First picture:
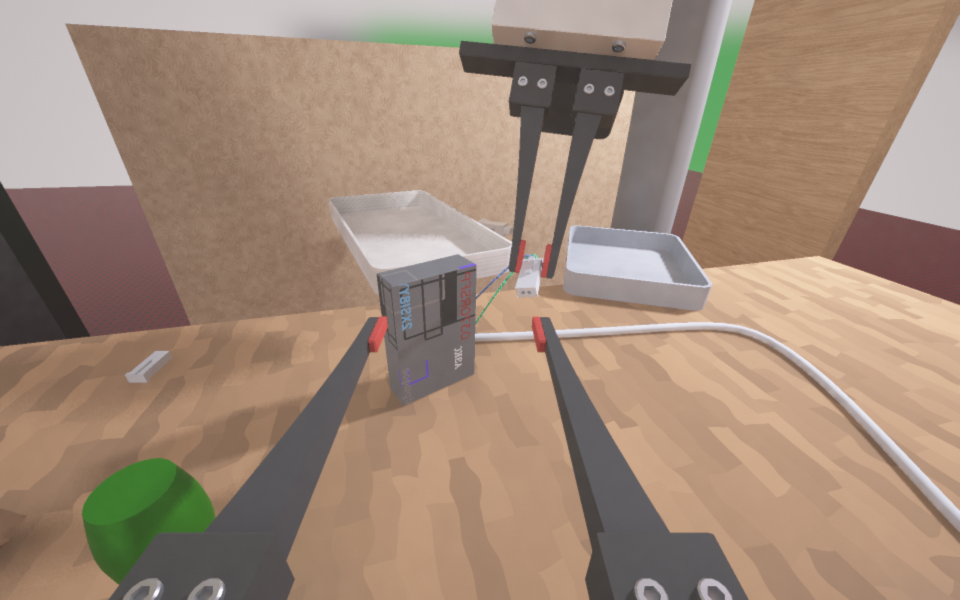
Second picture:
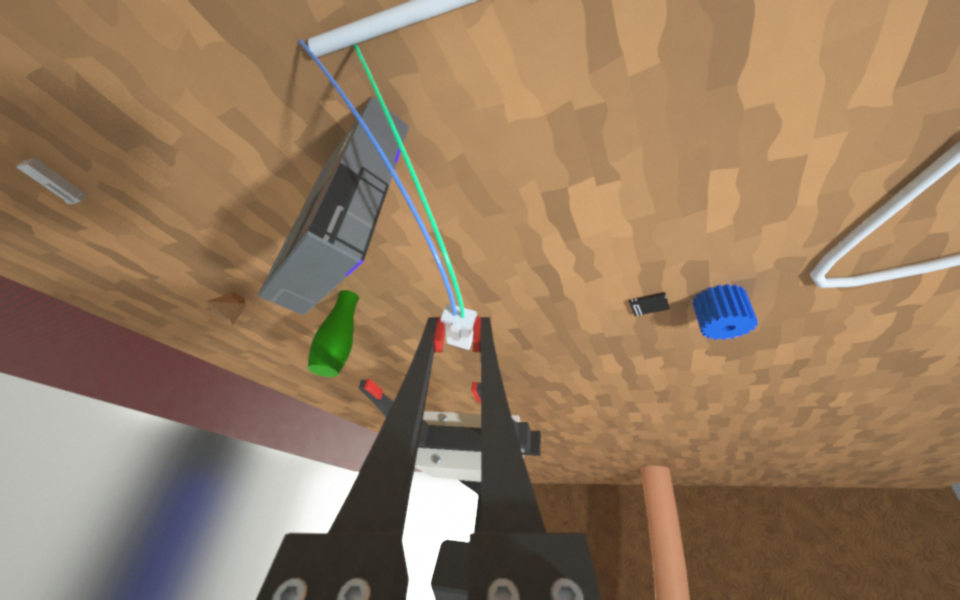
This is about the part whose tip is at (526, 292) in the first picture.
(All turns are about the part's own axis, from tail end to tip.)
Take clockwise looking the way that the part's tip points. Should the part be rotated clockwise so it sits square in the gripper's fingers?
no
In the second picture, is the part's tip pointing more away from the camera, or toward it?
away
